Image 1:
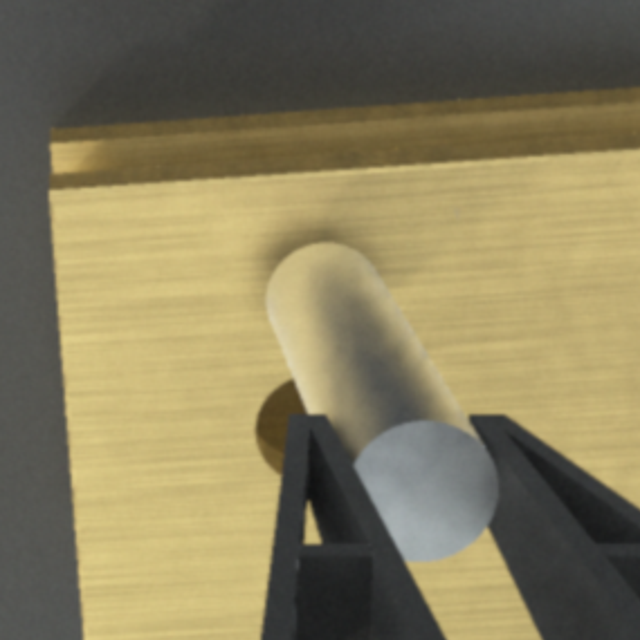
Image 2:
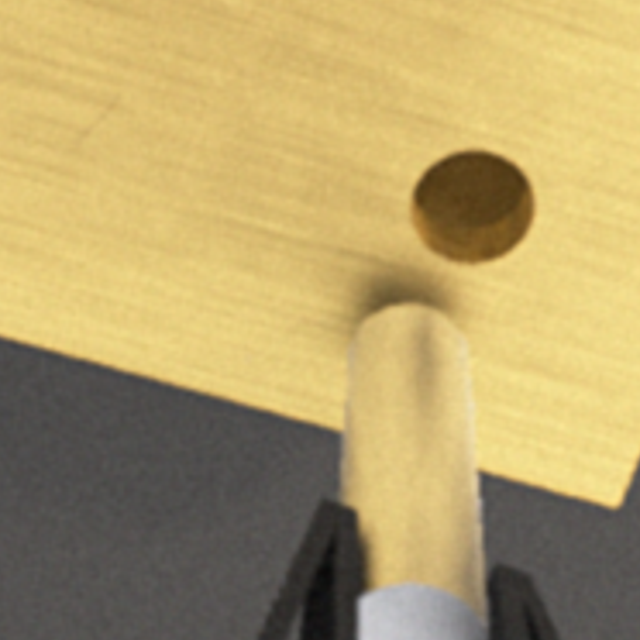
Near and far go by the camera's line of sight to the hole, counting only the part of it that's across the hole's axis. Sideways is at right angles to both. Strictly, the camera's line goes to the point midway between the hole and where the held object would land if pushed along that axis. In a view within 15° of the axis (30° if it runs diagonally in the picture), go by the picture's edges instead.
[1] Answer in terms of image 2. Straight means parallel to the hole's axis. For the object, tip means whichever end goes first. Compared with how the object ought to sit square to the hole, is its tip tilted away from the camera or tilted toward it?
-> Away from the camera
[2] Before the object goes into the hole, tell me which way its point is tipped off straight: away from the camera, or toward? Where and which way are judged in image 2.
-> Away
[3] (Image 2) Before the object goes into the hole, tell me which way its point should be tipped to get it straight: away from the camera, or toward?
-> Toward
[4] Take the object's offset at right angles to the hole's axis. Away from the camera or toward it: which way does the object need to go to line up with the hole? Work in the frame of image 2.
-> toward
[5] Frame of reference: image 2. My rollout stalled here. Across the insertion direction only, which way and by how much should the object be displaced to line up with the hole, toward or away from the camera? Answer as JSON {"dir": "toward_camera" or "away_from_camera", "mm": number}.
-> {"dir": "toward_camera", "mm": 13.6}
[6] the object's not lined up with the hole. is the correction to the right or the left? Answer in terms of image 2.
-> to the right
